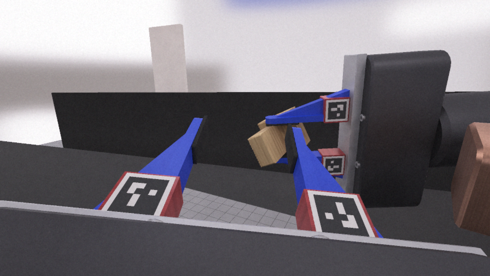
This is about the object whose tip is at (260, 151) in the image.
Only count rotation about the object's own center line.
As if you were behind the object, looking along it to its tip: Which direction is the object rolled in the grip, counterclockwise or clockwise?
Clockwise

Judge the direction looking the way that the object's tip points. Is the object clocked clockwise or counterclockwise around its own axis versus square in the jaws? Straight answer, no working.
Clockwise

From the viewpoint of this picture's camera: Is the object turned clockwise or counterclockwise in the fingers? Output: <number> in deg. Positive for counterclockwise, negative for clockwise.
25

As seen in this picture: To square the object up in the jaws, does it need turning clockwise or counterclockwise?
Clockwise
